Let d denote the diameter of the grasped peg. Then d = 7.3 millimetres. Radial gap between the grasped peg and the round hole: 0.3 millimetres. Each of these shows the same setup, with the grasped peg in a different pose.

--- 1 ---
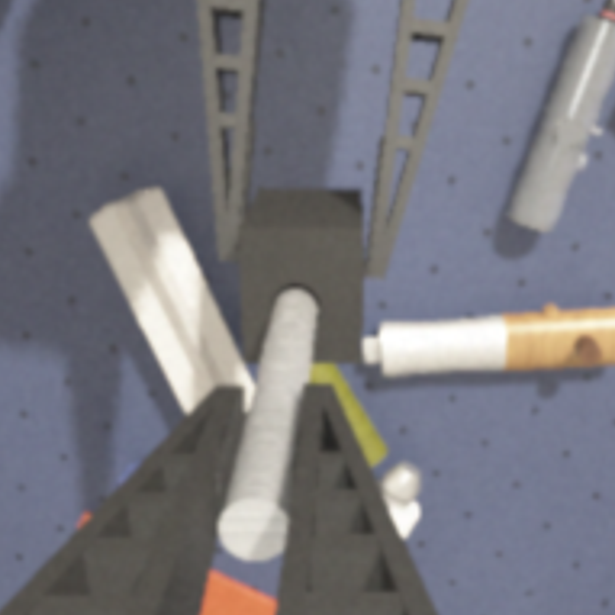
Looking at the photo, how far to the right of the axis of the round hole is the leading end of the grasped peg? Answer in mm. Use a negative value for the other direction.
0.0
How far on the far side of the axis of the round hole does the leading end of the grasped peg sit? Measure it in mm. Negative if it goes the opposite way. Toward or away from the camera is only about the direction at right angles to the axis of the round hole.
0.0

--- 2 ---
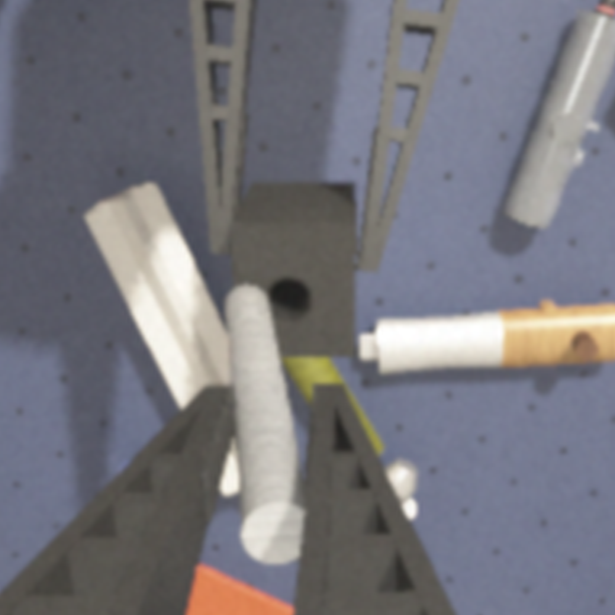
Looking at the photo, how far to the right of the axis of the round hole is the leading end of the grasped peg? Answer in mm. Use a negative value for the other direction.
-6.7
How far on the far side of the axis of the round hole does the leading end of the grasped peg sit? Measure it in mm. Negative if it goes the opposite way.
2.5

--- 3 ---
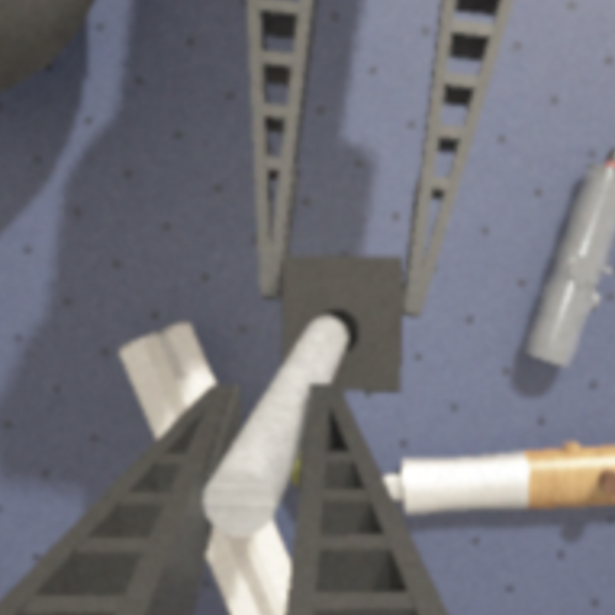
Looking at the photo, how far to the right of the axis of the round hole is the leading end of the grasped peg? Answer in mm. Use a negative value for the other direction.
-1.6
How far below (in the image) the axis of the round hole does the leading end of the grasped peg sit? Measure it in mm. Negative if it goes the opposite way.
0.5

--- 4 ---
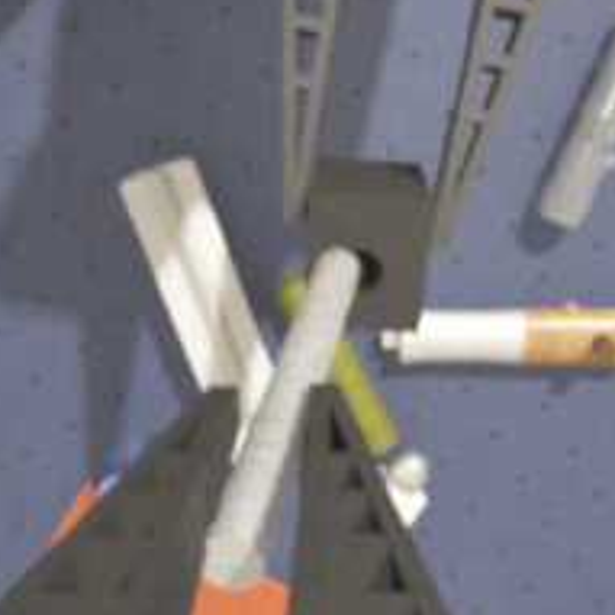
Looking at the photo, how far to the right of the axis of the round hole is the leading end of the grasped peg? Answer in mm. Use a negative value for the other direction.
-3.6
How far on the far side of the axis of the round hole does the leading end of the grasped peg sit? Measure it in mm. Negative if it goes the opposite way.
-2.0

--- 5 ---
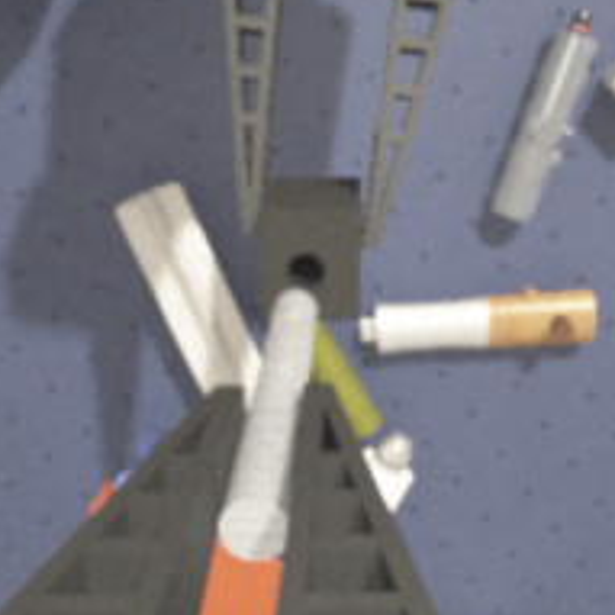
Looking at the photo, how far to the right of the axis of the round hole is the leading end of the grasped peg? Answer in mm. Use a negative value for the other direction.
-0.1
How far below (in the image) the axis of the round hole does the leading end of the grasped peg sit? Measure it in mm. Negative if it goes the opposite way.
-4.0

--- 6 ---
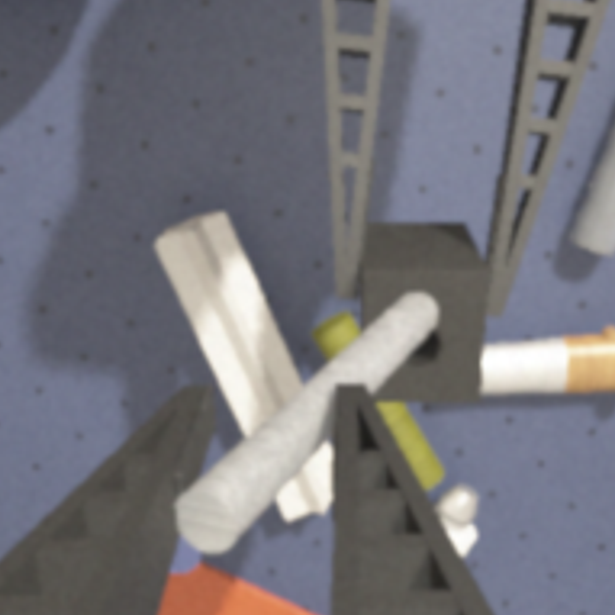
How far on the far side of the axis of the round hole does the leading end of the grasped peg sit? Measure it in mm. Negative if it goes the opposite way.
-6.6

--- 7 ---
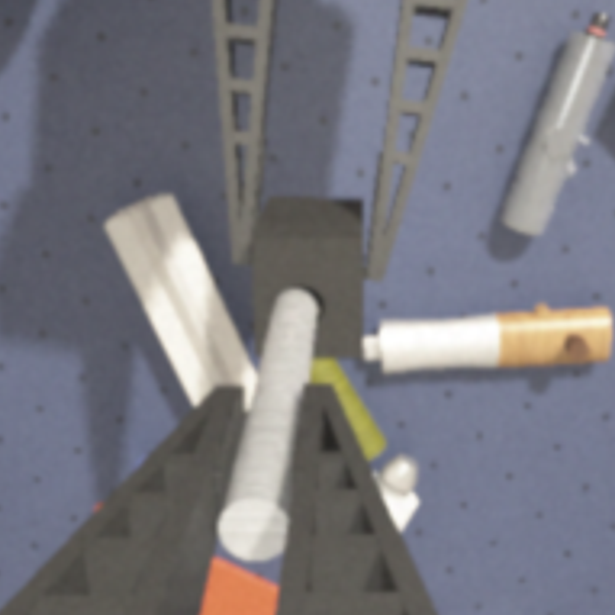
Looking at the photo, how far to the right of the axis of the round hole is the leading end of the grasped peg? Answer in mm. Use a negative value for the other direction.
-1.2
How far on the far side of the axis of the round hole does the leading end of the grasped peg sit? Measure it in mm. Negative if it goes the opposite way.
-5.1

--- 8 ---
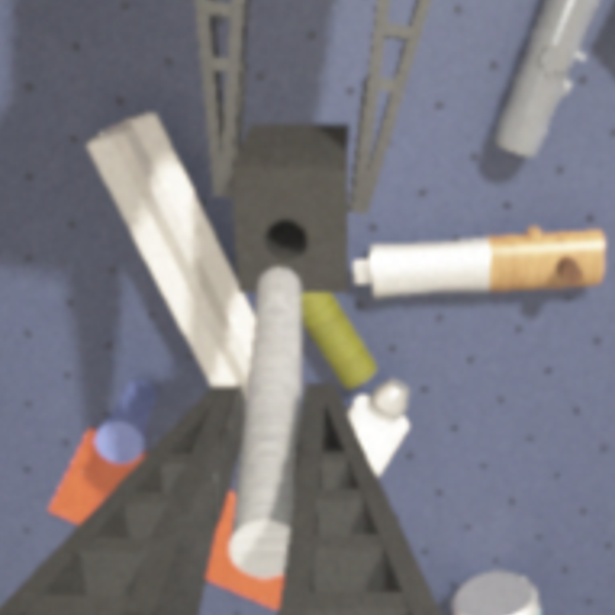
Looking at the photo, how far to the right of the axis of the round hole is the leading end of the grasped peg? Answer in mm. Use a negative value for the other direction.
0.3
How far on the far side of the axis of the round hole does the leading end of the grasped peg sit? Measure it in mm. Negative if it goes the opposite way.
1.6
